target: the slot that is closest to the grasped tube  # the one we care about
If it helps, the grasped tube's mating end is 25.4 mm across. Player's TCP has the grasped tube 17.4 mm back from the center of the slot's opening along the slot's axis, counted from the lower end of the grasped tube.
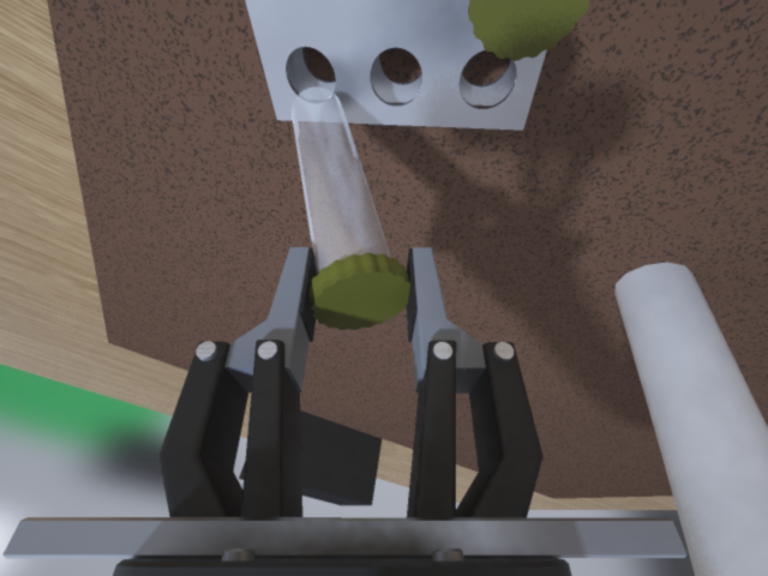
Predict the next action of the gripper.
Swing the grasped tube's back end 22° to the left and 4° toward the top of the picture, pivoting on its tip. Move the grasped tube 7.2 mm to the left and 9.8 mm toward the top of the picture. Then push it straight in.

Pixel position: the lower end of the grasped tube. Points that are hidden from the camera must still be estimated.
x=317, y=113

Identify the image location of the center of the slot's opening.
x=310, y=76

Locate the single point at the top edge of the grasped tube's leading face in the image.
x=314, y=88

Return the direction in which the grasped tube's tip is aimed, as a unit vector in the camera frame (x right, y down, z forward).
[-0.22, -0.80, 0.56]

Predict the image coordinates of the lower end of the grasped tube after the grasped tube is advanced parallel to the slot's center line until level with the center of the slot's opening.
x=326, y=98
